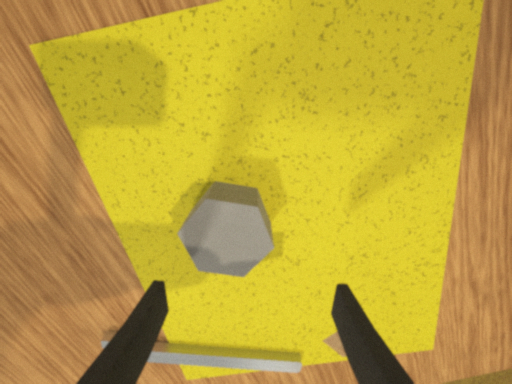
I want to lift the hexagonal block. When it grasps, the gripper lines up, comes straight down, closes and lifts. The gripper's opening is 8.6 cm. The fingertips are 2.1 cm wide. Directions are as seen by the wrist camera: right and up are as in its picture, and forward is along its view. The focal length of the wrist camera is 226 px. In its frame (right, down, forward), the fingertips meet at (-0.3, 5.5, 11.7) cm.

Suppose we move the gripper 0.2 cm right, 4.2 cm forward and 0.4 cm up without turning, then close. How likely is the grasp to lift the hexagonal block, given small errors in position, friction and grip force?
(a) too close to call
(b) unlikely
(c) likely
a
